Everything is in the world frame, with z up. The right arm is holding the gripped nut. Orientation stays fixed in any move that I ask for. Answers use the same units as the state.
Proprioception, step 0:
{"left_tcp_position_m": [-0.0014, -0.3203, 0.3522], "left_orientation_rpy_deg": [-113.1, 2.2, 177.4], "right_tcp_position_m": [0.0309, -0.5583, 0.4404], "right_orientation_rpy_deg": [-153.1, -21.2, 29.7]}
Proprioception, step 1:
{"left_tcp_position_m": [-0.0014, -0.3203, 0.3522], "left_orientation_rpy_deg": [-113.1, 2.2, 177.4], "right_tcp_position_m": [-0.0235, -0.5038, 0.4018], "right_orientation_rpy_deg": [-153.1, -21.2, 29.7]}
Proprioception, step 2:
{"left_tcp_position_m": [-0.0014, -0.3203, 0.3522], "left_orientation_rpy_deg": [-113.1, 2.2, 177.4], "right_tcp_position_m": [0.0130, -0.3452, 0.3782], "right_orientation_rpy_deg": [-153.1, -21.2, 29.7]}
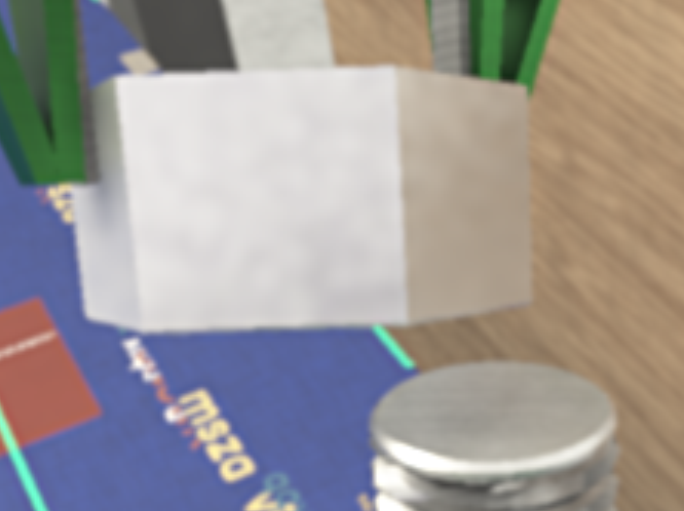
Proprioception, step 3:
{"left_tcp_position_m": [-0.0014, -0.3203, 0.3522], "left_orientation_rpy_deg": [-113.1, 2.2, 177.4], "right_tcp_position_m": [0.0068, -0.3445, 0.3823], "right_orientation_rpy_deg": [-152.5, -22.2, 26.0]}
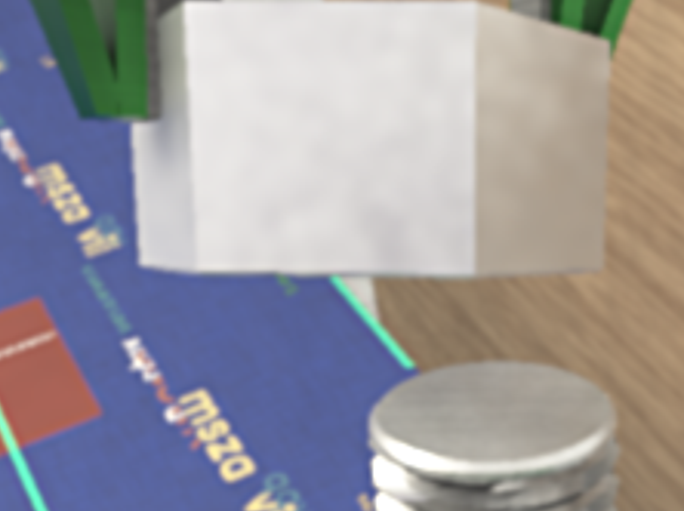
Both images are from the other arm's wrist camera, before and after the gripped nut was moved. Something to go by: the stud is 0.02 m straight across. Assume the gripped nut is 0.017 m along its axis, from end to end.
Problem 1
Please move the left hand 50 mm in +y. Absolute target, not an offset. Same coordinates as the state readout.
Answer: [-0.0014, -0.2703, 0.3522]
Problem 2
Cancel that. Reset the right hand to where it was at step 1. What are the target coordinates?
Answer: [-0.0235, -0.5038, 0.4018]
